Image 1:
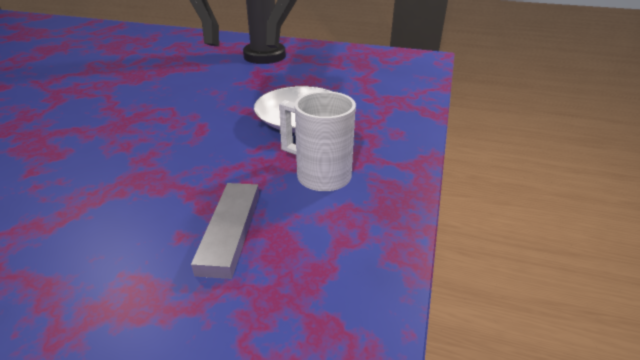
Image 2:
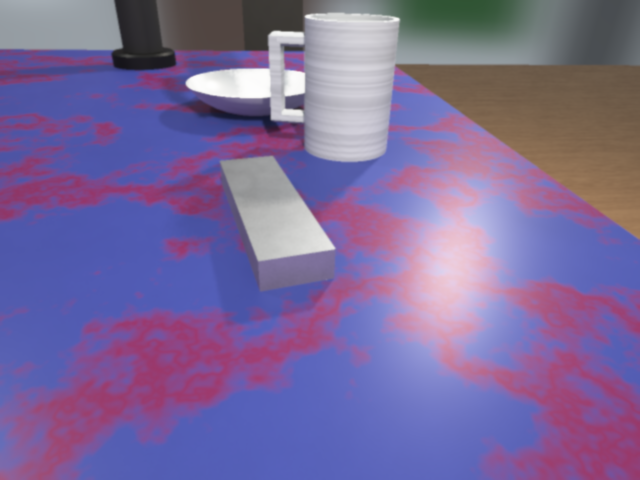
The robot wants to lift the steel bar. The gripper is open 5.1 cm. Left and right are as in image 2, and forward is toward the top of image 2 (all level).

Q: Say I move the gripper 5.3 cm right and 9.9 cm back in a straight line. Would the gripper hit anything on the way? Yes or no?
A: No
